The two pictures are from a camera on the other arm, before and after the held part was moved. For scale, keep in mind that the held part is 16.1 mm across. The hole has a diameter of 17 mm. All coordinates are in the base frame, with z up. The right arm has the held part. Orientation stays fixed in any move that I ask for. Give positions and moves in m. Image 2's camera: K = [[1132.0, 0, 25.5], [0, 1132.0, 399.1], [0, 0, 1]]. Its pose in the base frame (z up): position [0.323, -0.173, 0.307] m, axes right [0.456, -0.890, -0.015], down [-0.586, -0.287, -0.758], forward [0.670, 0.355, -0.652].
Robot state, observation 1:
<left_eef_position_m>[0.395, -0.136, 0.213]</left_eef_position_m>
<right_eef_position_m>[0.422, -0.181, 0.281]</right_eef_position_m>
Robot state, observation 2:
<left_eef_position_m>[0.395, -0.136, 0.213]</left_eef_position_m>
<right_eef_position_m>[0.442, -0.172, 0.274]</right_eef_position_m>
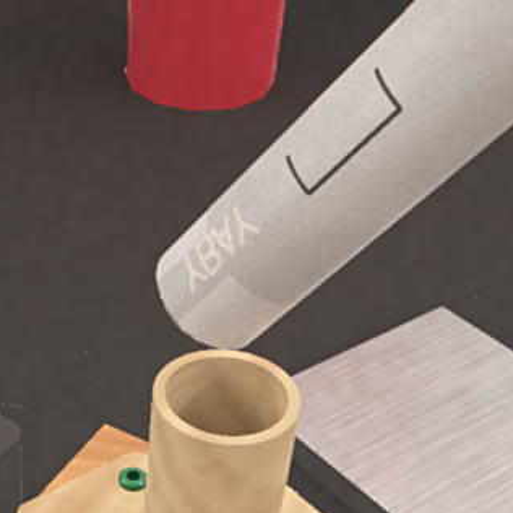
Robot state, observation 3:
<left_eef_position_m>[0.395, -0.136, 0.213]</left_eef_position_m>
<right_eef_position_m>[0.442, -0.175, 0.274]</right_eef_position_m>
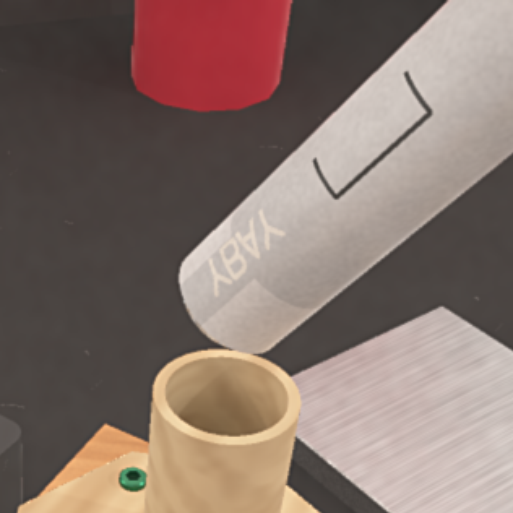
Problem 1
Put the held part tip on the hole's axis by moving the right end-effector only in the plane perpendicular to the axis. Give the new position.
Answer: [0.441, -0.177, 0.274]
